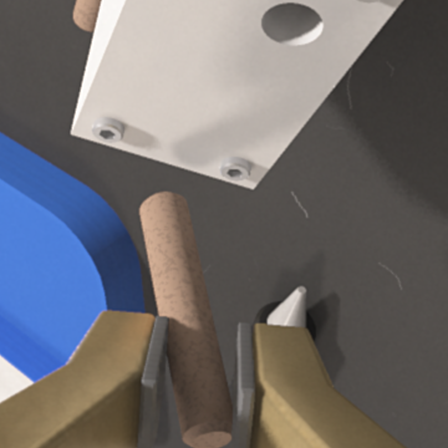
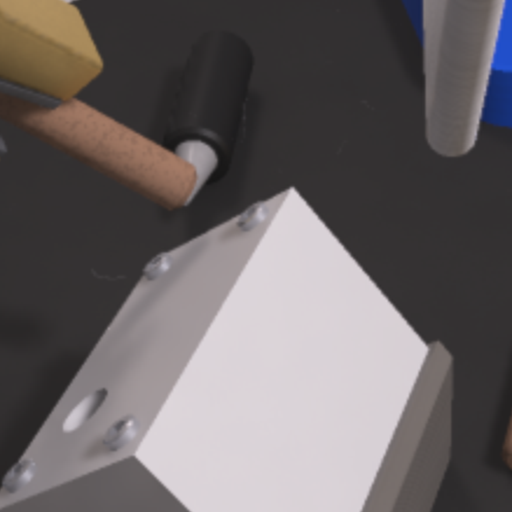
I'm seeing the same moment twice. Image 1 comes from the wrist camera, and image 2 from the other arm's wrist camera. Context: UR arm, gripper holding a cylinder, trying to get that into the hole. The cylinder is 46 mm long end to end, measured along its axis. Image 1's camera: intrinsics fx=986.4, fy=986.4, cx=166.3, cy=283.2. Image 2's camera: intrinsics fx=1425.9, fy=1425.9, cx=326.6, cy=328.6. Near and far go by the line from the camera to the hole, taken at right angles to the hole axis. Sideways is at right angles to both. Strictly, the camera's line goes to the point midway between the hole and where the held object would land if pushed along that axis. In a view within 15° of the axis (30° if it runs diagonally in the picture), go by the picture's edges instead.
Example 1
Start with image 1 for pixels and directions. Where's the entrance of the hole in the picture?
(291, 24)
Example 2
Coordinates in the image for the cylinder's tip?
(162, 203)
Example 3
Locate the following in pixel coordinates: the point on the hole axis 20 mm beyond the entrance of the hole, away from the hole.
(278, 141)
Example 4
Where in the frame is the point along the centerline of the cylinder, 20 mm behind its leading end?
(182, 297)
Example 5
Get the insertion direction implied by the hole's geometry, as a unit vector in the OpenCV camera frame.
[0.15, -0.88, 0.44]
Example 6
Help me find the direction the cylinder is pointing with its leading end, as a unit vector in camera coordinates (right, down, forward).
[-0.16, -0.81, 0.56]
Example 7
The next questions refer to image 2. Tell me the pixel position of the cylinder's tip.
(188, 191)
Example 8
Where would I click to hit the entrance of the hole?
(85, 409)
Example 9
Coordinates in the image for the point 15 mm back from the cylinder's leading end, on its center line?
(107, 146)
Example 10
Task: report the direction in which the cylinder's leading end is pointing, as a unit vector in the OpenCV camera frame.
[0.83, 0.44, 0.34]
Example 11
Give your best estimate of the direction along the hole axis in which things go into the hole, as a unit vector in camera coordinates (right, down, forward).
[0.61, 0.70, 0.36]
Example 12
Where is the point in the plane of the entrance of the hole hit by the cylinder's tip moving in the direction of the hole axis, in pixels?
(217, 224)
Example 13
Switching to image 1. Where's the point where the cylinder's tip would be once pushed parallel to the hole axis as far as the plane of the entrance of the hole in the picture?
(168, 167)
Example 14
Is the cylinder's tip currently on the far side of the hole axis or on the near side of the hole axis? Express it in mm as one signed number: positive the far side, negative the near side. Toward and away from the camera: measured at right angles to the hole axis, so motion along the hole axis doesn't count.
40.8
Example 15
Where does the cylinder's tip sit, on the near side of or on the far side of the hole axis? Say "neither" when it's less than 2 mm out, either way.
far side
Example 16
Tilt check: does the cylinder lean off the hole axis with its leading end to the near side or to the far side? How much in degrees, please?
far side, 9°
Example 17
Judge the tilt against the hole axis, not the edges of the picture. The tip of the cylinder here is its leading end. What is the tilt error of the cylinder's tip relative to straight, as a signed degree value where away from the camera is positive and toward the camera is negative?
+9°
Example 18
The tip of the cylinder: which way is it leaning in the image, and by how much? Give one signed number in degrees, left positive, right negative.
17°
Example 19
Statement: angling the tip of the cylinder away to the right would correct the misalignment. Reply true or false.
true
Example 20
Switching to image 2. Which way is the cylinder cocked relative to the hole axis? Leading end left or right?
right
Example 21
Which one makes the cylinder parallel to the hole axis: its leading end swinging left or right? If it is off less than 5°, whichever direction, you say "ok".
left
